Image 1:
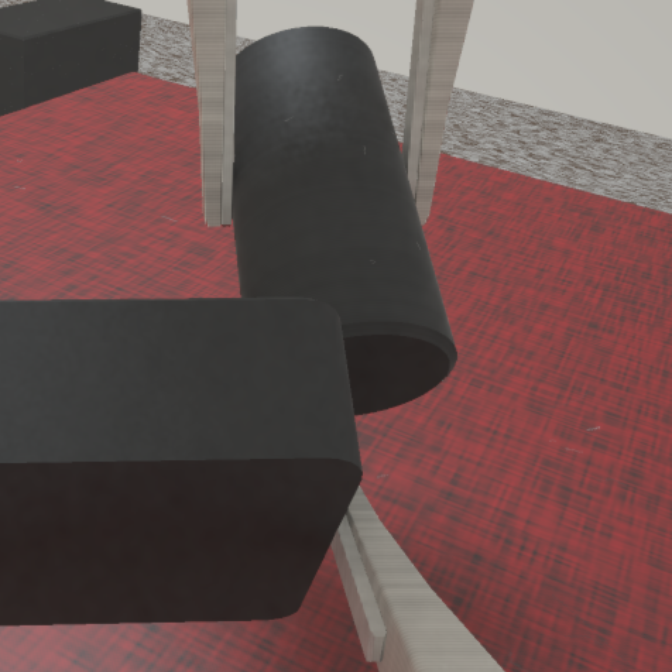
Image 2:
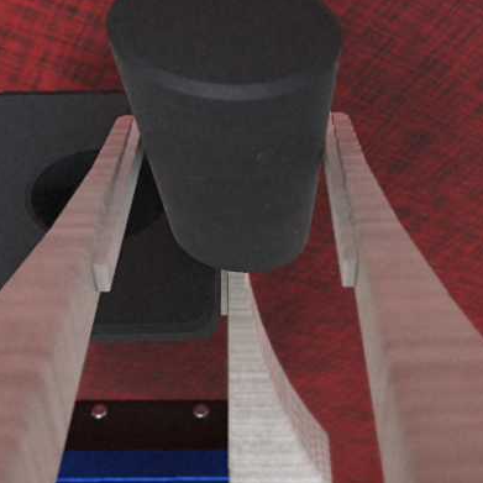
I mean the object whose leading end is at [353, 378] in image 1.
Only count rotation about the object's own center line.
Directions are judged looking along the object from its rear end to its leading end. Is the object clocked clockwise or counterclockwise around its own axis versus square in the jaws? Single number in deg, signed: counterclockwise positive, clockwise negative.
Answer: -9.3
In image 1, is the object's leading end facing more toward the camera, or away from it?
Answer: Toward
